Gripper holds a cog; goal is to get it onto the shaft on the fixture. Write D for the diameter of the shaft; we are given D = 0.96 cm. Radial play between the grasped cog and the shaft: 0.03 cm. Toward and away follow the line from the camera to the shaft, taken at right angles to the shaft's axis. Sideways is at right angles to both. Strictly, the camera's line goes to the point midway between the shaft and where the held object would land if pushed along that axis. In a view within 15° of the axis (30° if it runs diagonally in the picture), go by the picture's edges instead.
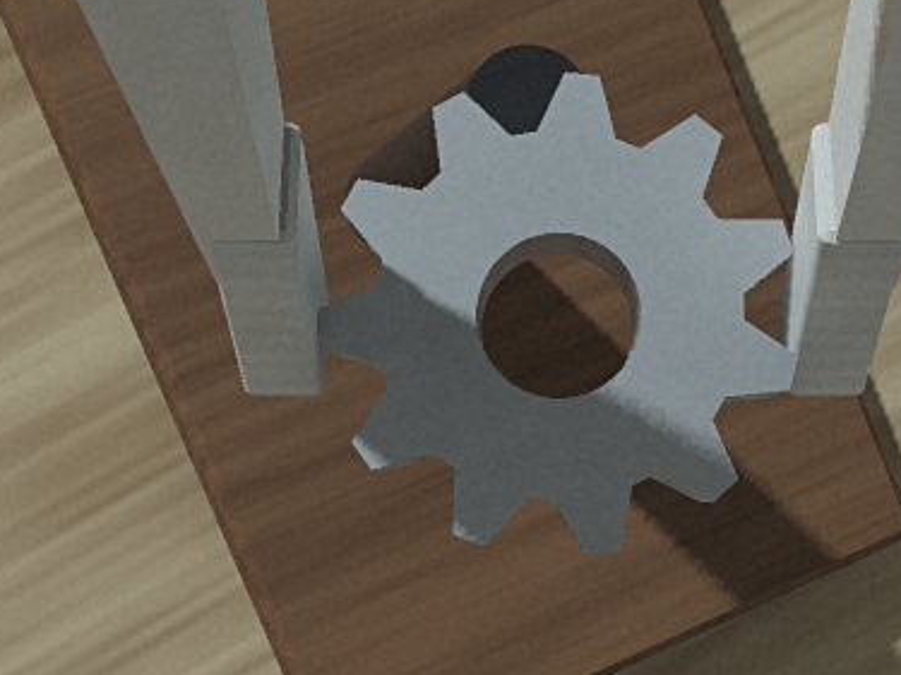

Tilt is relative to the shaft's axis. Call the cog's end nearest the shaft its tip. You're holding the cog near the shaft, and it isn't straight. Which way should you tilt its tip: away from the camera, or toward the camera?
toward
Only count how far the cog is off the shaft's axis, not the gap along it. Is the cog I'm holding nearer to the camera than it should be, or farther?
It's nearer than it should be.
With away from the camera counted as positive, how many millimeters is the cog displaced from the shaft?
-7.3 mm
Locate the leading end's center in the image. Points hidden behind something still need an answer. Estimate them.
(557, 330)
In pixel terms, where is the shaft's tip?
(530, 112)
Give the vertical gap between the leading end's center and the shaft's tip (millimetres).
7.4
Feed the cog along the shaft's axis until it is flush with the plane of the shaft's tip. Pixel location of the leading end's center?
(529, 338)
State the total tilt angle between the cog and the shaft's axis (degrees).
15
